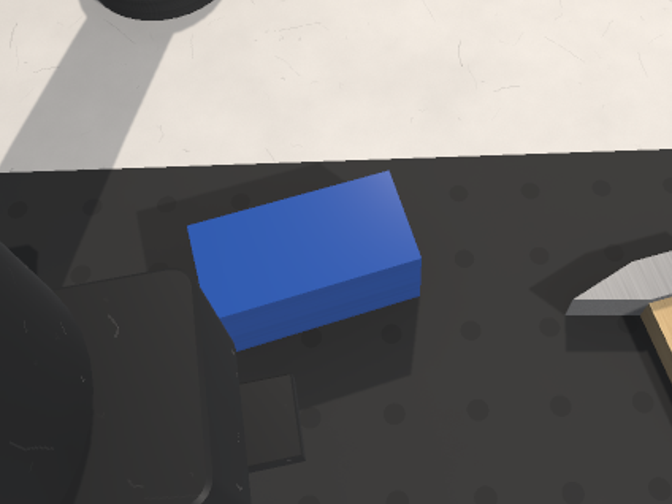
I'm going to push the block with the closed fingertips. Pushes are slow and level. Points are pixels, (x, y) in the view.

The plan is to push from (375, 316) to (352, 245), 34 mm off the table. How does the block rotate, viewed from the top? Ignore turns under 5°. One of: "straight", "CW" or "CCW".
CCW
